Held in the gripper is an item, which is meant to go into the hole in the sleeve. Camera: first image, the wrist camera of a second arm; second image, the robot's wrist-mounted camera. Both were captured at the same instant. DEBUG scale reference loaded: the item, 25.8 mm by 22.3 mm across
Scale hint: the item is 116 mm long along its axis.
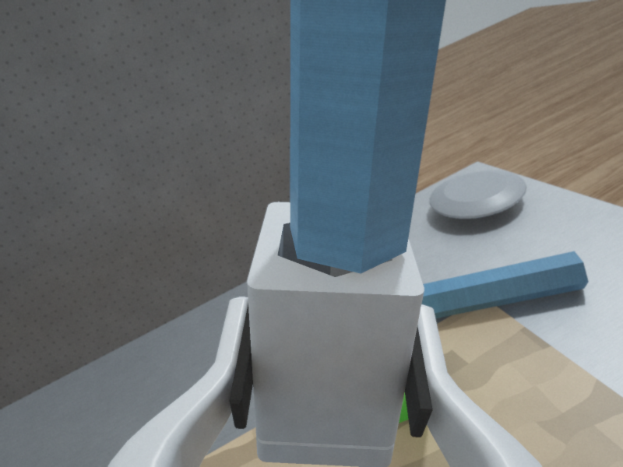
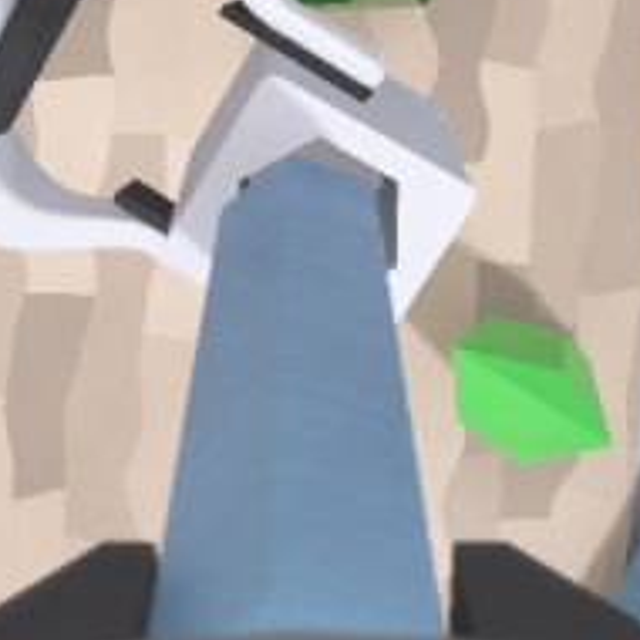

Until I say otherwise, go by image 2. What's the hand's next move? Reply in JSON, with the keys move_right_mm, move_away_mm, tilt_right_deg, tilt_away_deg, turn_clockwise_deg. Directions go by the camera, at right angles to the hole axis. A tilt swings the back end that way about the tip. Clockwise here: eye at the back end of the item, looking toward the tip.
{"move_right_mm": 2.1, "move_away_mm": -1.4, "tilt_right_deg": 0, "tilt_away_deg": 0, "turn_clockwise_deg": 11}
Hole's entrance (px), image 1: (334,240)
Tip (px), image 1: (345,238)
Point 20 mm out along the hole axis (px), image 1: (339,152)
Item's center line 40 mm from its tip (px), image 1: (361,32)
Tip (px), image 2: (304,237)
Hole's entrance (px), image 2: (318,224)
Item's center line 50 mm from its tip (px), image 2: (304,376)
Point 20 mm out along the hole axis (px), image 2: (320,271)
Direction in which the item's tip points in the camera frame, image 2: [0.00, -0.30, 0.96]
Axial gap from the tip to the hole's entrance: 1 mm
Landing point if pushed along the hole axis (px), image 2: (304,234)
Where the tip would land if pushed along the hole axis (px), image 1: (345,244)
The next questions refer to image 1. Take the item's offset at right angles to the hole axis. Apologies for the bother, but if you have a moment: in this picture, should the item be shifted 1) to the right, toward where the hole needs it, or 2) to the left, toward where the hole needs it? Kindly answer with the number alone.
2
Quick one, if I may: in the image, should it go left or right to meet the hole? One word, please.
left
